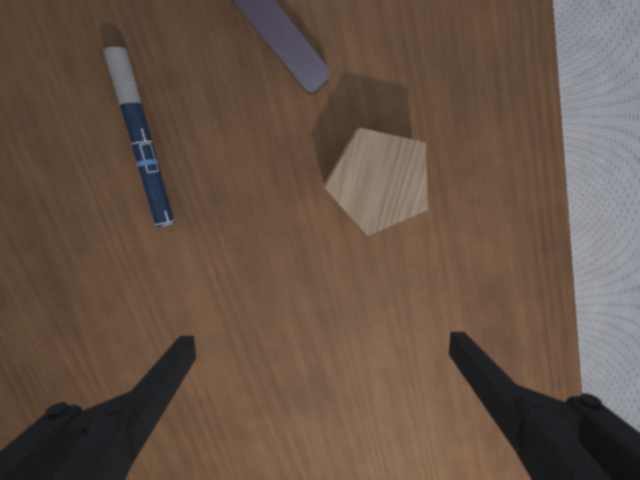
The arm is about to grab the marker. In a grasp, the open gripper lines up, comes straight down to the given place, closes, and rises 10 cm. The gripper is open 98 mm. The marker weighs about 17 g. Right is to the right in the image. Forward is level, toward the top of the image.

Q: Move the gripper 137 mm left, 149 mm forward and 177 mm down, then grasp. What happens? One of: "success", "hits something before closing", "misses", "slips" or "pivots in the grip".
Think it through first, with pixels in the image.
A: Open fingertips: (83, 56) and (207, 55)
Their height above the table: 5 mm
Way in: clear.
The fingers overlap it by 11 mm from their tips.
Width at the pads: 15 mm
Once gripped, the pads press on it head-on.
Weight: about 17 g
Center of mass: (141, 142), 67 mm horizontally from the middle of where it's gripped
The pads can hold that.
Answer: success

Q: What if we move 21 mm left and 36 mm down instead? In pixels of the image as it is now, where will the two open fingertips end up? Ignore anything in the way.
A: (177, 307) and (377, 304)

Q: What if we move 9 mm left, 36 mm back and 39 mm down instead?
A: (209, 368) and (396, 365)
